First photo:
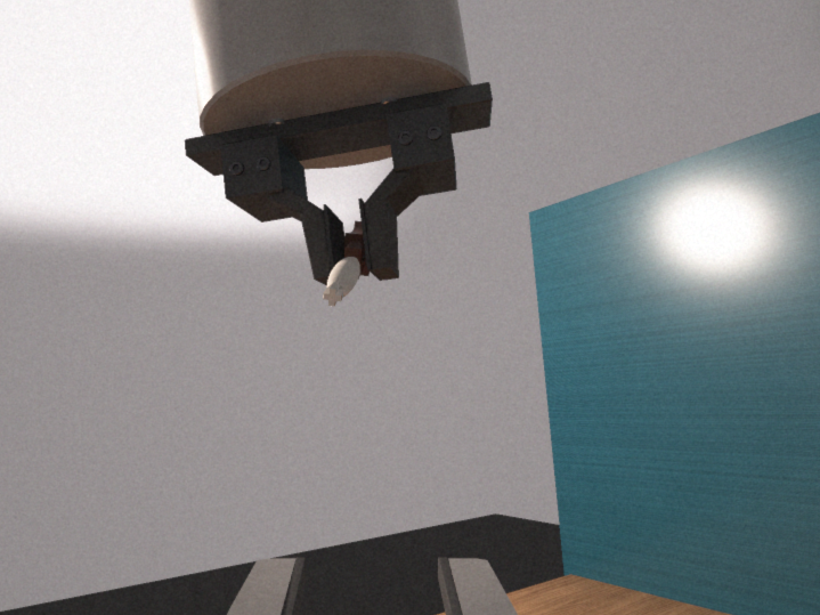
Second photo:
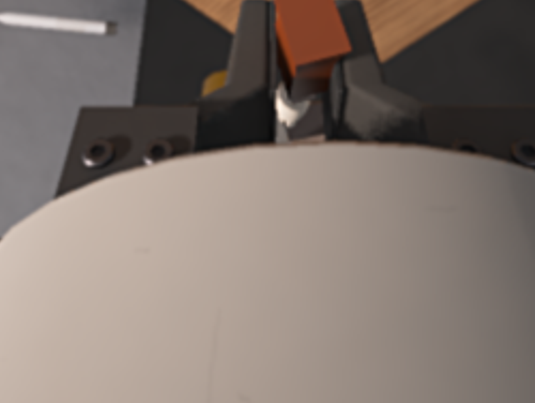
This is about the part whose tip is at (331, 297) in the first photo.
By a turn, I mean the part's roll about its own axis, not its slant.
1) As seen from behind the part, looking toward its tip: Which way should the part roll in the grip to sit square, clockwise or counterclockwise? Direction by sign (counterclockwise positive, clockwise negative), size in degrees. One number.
-16

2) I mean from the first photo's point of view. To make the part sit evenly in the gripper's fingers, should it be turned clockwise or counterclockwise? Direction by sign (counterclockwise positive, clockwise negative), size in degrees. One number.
16

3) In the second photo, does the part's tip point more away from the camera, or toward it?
Away

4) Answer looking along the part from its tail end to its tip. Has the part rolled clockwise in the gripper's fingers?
No

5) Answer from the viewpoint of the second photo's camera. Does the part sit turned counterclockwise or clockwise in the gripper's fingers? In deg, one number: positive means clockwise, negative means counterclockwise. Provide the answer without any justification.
-16
